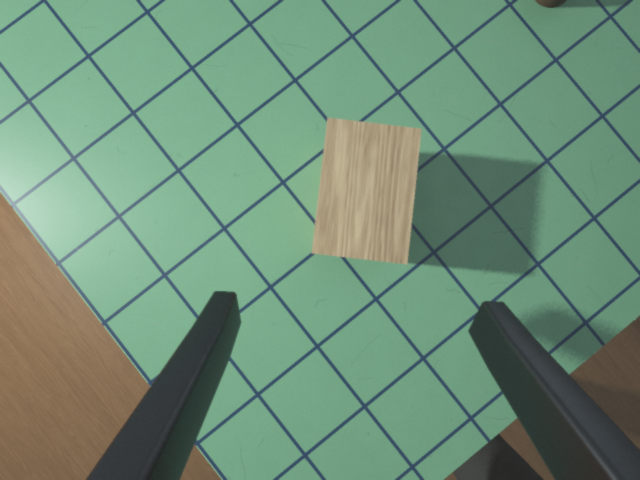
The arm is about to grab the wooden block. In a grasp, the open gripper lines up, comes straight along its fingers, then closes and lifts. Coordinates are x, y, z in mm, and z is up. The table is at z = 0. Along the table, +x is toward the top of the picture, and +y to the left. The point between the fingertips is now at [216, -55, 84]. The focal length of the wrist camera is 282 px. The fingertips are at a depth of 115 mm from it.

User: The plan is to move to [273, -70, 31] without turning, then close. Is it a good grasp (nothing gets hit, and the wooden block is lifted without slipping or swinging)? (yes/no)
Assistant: yes

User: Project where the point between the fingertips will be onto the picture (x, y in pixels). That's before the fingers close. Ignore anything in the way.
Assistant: [370, 197]

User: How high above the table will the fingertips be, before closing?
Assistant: 31 mm

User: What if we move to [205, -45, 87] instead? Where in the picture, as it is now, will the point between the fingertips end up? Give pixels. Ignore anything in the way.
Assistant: [333, 341]

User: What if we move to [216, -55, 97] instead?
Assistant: [362, 321]

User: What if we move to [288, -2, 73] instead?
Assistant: [236, 147]

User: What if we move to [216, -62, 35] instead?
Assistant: [357, 294]

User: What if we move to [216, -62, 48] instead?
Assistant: [361, 298]

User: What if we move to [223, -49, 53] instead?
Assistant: [337, 285]

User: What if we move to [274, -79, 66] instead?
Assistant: [401, 181]

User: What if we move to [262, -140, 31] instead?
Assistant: [486, 215]
